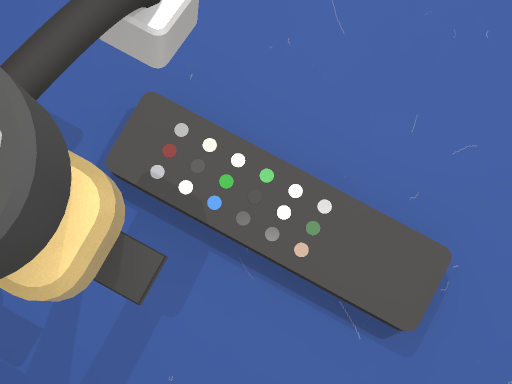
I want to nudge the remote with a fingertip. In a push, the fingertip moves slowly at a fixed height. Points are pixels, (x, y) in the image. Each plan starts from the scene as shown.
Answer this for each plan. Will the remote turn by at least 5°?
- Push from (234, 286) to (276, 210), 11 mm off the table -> No
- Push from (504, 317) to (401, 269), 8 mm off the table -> No
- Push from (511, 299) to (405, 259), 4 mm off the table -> No
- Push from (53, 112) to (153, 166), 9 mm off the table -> No
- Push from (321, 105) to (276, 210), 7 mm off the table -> No
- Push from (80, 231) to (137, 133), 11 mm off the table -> Yes
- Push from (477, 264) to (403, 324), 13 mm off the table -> Yes
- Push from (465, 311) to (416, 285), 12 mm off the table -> No
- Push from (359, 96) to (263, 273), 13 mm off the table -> Yes
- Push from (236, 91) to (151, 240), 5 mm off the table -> Yes
